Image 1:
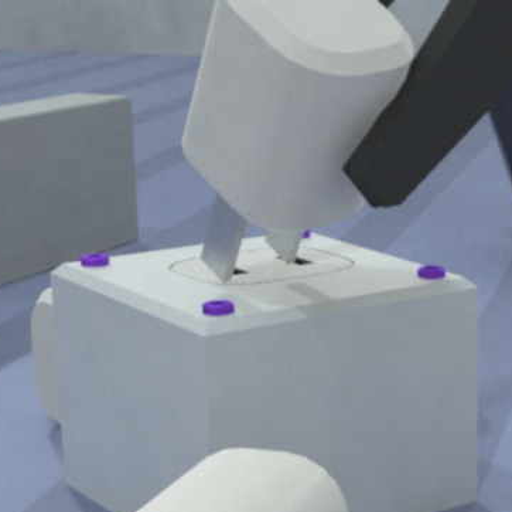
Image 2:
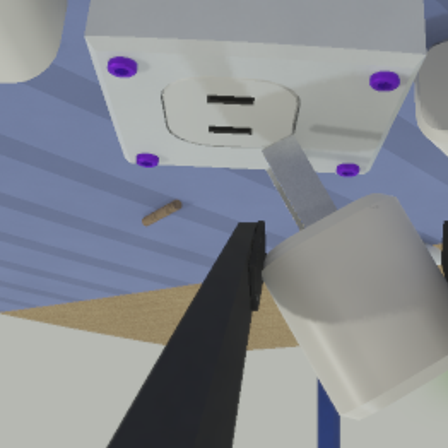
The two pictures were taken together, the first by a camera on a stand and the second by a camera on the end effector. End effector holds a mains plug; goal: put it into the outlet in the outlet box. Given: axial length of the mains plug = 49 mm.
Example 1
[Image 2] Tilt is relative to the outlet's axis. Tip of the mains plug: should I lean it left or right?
Right.

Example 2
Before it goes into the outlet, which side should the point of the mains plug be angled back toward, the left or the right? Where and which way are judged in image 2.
It should be angled back toward the right.

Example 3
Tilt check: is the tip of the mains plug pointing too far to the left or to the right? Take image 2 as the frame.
left

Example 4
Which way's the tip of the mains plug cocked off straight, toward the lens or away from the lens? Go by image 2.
Toward

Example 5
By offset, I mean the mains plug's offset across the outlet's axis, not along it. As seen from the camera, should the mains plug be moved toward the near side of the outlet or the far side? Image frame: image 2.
near

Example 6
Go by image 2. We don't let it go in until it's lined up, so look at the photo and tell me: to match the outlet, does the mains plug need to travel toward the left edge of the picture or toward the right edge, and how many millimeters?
Toward the left edge, 9.0 mm
